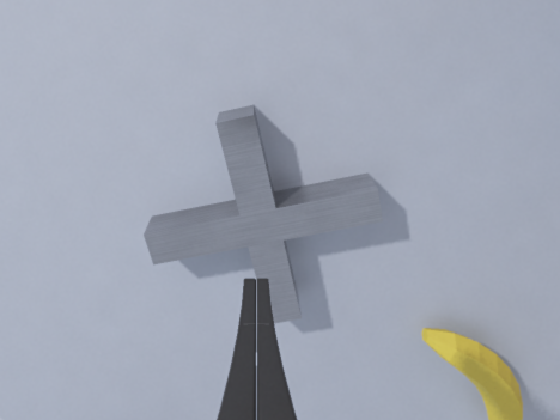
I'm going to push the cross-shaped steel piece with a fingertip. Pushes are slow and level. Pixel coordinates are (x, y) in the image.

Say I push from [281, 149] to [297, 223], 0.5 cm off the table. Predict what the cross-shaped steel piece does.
It slides, and turns clockwise by about 20° (seen from above).
